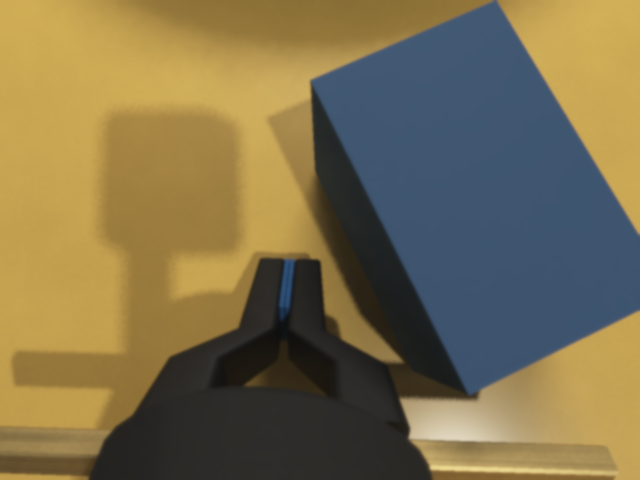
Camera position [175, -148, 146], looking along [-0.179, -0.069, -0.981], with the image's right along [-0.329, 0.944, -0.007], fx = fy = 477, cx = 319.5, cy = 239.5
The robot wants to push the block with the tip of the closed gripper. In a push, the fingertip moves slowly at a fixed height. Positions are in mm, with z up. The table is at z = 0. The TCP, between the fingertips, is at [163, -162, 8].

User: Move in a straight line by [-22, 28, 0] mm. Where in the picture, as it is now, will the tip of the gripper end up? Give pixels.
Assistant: [405, 238]

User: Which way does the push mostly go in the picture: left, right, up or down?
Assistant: right

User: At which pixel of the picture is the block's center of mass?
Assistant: [447, 215]

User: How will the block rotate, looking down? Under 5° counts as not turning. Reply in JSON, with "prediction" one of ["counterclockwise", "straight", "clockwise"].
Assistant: {"prediction": "straight"}
